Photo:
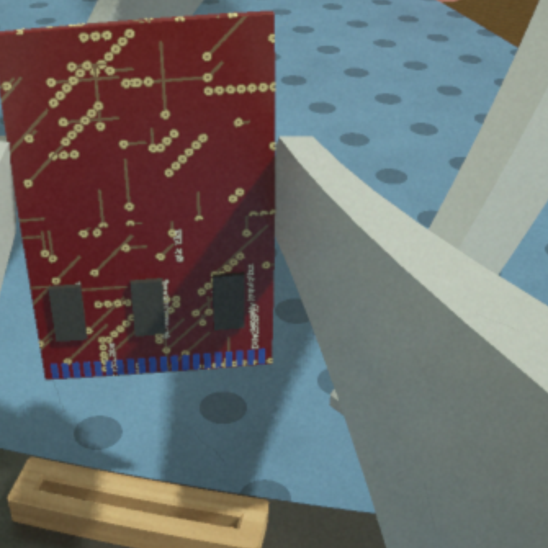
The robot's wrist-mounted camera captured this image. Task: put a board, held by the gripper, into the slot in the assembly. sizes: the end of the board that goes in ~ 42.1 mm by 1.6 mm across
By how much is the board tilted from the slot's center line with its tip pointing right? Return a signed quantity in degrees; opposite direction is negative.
1

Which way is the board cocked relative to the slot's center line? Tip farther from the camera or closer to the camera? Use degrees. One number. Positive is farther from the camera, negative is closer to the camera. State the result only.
0

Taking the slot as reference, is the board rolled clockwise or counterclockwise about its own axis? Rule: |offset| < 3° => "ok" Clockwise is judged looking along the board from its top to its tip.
counterclockwise

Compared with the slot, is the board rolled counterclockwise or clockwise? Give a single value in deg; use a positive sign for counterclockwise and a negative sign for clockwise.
18
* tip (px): [158, 370]
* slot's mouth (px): [136, 502]
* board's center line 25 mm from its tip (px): [150, 258]
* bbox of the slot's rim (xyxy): [37, 477, 240, 526]
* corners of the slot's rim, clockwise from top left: [42, 477], [240, 514], [236, 526], [37, 487]
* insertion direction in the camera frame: [0.06, 0.87, 0.49]
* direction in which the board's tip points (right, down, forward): [0.08, 0.87, 0.48]
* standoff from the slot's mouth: 36.2 mm
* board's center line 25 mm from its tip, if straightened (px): [153, 259]
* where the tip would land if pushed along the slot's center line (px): [163, 498]
